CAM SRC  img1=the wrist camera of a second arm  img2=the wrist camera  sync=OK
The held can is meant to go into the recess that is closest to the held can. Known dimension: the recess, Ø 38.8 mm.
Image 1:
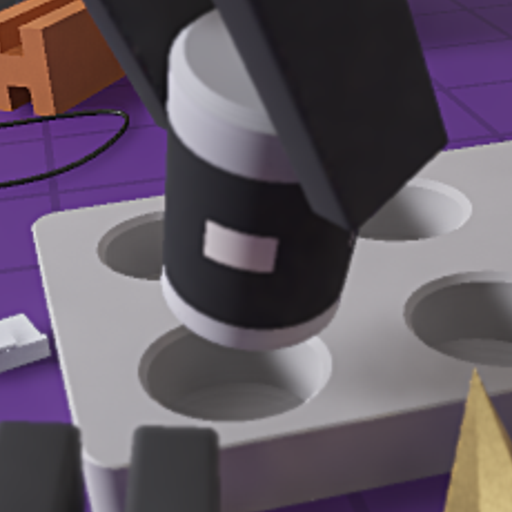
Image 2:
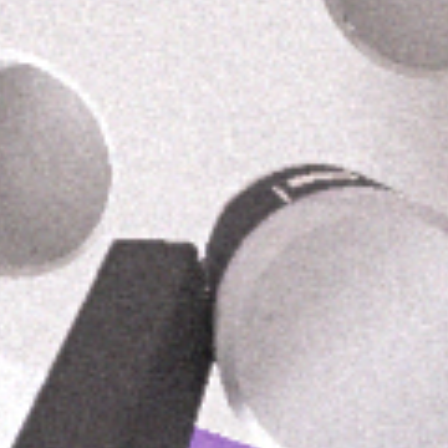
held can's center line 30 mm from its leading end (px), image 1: [269, 167]
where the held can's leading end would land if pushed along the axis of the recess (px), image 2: [321, 256]

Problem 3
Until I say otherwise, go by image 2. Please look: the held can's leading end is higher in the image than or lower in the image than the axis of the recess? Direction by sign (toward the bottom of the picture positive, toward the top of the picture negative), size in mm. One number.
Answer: -4.8

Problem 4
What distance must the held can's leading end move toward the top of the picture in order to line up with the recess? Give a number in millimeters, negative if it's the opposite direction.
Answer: -4.8
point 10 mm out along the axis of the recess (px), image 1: [232, 323]

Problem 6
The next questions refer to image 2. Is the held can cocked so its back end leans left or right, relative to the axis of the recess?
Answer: right

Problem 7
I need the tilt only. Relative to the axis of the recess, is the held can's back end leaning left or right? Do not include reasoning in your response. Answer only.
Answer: right
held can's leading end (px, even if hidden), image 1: [250, 291]

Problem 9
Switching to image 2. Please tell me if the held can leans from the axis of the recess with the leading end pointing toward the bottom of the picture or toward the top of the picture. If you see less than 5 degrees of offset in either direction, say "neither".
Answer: neither

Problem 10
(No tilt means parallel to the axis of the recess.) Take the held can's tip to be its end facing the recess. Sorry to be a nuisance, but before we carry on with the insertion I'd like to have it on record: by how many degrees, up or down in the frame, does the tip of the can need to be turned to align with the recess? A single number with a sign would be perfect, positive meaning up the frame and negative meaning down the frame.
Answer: -2°
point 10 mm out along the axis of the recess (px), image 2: [314, 290]
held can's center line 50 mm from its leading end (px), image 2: [371, 346]
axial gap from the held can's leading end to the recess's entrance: 15.9 mm
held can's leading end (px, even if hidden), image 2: [309, 269]
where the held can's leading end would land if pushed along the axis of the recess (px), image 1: [252, 356]
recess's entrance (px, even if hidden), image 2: [321, 281]
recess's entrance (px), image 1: [234, 363]

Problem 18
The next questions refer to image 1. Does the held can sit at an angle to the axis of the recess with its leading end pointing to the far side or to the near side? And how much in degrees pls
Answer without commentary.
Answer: far side, 15 degrees

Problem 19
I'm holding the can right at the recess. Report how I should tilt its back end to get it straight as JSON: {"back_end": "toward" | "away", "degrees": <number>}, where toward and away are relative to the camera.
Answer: {"back_end": "away", "degrees": 15}

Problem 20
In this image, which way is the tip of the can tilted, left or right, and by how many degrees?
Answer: Left, 7 degrees

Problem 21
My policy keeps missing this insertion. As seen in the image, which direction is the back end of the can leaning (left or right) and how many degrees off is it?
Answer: Right, 7 degrees
